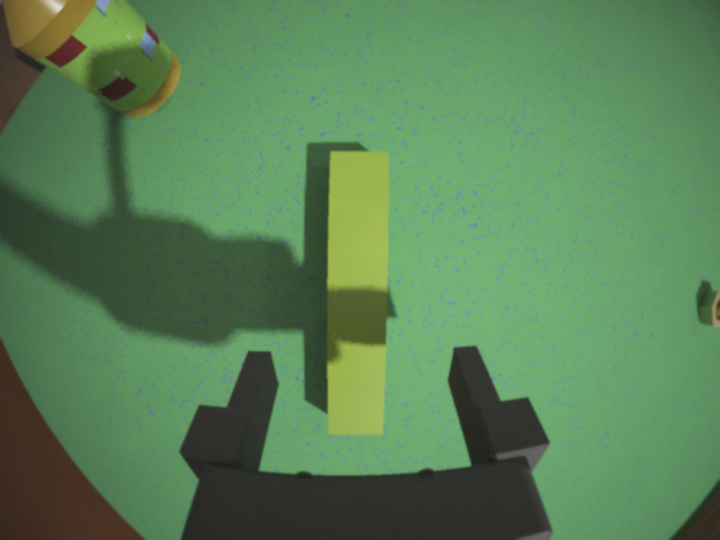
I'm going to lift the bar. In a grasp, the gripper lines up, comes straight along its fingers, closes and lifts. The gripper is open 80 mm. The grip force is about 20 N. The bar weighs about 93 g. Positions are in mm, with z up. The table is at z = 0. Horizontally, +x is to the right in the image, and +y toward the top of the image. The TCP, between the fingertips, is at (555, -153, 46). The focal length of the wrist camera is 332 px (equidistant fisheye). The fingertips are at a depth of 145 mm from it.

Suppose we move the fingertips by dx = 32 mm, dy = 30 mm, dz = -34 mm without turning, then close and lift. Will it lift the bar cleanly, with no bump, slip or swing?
No.
